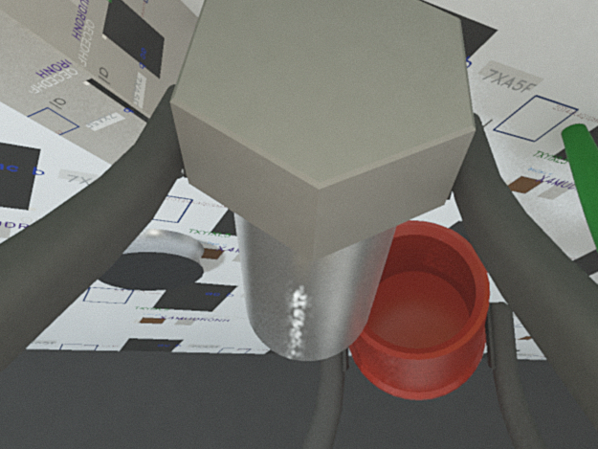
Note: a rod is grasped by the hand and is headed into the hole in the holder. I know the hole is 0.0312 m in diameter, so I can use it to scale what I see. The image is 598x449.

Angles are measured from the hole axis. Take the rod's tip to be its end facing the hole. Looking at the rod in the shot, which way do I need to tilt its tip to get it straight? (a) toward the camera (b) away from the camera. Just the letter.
a
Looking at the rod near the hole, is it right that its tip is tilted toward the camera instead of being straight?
No
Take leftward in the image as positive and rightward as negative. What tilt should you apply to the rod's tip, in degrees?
-11°
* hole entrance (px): [414, 284]
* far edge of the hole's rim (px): [401, 231]
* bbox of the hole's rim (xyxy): [354, 230, 476, 344]
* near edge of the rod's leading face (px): [316, 360]
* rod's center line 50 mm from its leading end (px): [319, 179]
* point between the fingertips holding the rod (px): [325, 111]
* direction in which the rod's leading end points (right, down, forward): [-0.11, 0.63, 0.77]
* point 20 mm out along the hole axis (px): [413, 245]
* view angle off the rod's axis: 23°
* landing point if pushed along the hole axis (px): [312, 306]
